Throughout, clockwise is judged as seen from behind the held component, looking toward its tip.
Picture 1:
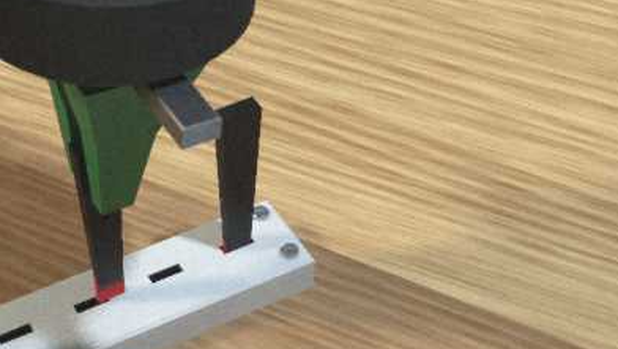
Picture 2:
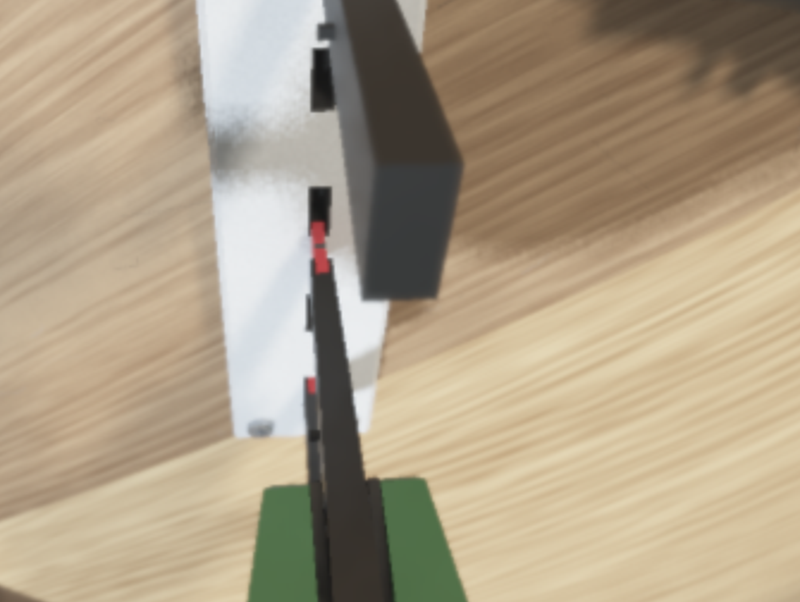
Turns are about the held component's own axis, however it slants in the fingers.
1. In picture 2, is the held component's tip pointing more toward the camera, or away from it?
away
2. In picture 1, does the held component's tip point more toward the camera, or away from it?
away
